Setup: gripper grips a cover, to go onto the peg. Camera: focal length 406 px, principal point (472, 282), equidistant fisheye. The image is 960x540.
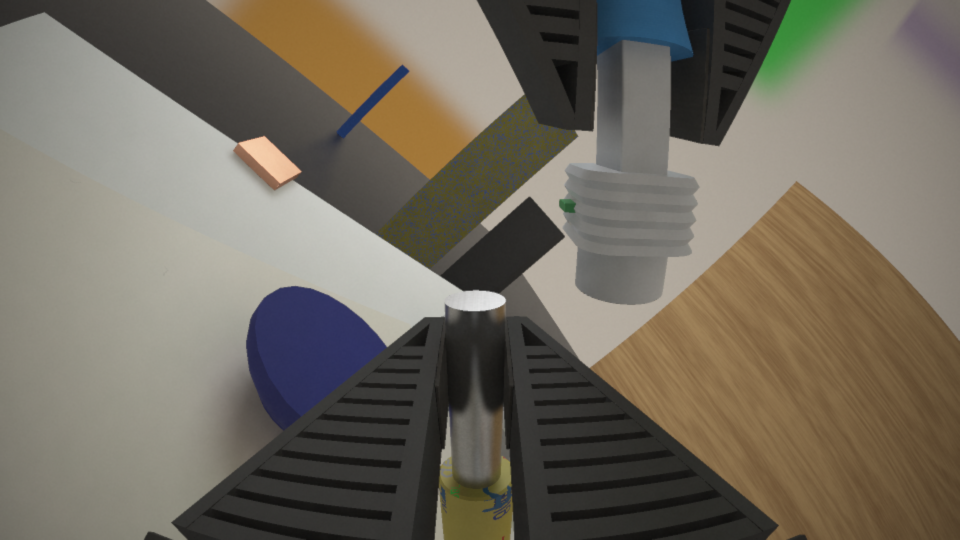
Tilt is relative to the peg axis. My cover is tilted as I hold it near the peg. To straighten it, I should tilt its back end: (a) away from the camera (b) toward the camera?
a

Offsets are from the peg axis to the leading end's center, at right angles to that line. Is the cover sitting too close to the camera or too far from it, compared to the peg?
Too far

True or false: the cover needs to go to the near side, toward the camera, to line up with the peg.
True

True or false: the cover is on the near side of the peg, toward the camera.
False

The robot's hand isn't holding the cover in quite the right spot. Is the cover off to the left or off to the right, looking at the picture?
It's off to the right.

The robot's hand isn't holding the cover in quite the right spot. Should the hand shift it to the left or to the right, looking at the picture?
It should shift it to the left.
